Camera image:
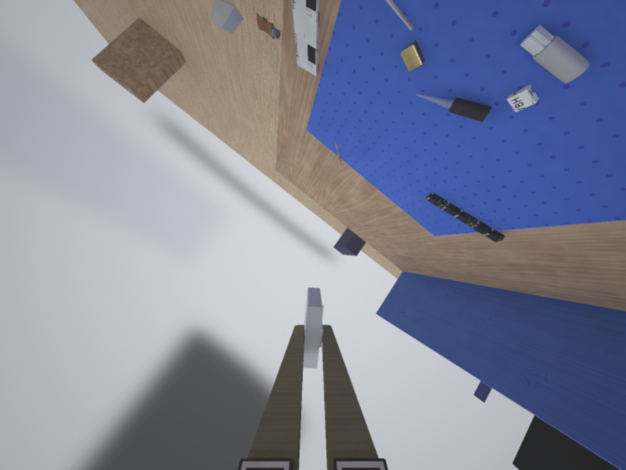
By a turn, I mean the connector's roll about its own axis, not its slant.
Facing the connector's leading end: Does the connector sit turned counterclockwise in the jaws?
yes
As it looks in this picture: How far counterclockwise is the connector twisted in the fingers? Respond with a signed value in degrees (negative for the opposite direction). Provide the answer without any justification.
-5
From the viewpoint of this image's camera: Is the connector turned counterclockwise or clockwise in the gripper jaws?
clockwise
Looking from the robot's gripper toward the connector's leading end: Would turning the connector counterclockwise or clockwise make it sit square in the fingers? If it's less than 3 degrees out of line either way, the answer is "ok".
counterclockwise
